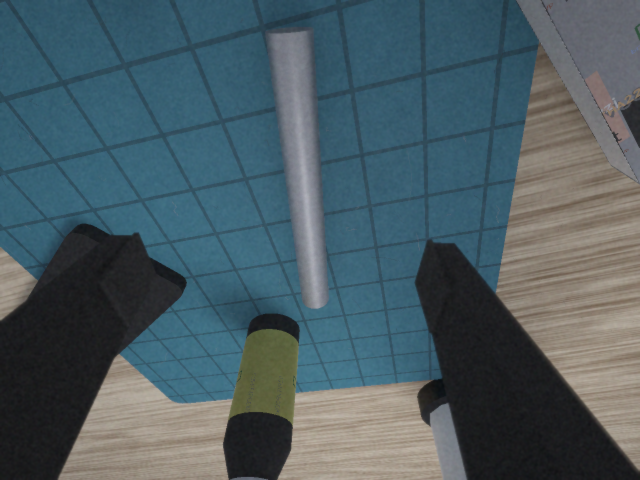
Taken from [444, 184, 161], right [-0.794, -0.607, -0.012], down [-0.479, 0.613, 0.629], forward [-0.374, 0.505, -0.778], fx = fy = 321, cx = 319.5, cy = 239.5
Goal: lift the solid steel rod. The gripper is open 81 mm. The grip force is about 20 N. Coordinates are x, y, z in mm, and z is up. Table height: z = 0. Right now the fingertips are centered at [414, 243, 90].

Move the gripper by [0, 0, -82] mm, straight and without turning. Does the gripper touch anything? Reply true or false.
false
